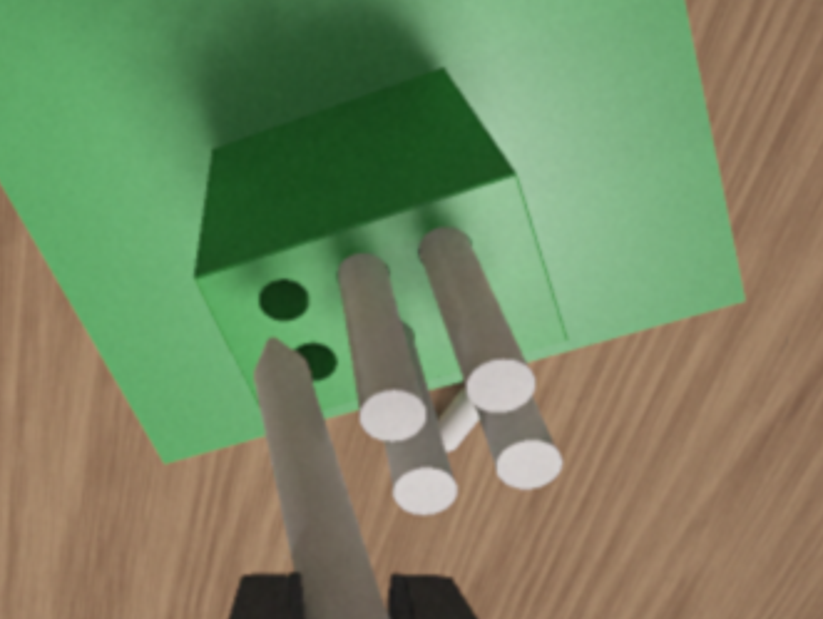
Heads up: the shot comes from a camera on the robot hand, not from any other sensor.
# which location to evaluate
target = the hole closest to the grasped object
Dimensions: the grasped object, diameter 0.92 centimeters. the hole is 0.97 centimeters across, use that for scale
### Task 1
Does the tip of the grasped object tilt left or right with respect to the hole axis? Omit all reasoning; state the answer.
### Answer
left

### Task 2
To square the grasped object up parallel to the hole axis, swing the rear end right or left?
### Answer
left

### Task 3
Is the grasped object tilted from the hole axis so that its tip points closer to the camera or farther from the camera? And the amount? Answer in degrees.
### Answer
farther, 4°

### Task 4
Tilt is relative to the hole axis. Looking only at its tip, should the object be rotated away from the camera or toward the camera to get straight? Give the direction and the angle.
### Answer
Toward the camera, 4°

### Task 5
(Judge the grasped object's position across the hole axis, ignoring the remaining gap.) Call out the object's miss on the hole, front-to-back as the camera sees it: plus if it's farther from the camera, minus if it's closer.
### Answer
+2.0 mm

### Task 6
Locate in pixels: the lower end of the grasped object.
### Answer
x=272, y=342

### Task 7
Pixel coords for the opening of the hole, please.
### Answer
x=284, y=300

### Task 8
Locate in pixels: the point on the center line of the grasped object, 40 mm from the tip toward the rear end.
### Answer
x=326, y=545

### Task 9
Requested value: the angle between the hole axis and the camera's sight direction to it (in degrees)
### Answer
38°

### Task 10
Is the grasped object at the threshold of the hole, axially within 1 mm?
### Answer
no

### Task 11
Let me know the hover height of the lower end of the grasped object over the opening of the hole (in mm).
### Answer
8.8 mm

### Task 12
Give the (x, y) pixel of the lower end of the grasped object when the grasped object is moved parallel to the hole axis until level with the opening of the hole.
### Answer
x=271, y=309
